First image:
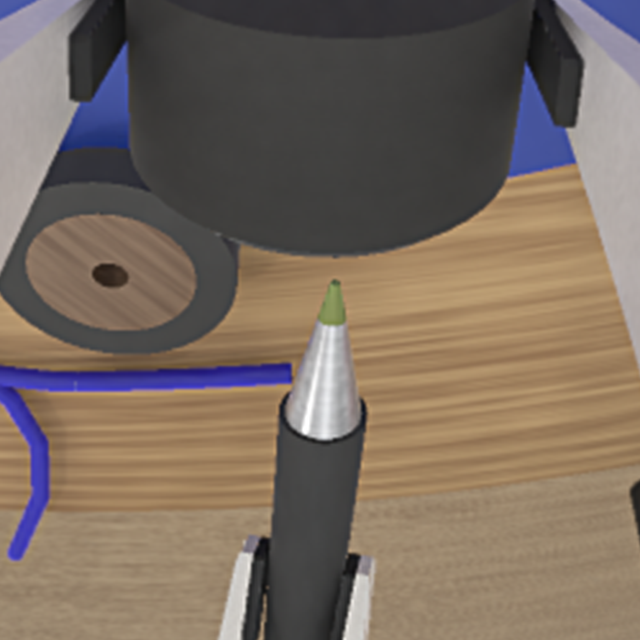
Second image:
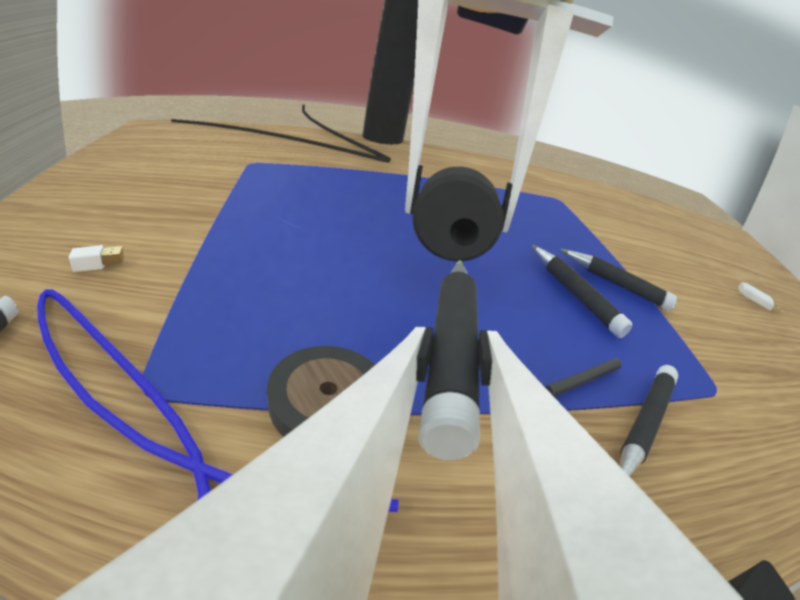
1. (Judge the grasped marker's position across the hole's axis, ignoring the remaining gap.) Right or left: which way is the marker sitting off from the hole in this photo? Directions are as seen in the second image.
left
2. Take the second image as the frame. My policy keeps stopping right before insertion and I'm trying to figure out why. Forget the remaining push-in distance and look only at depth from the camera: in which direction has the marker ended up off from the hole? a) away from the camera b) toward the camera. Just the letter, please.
a
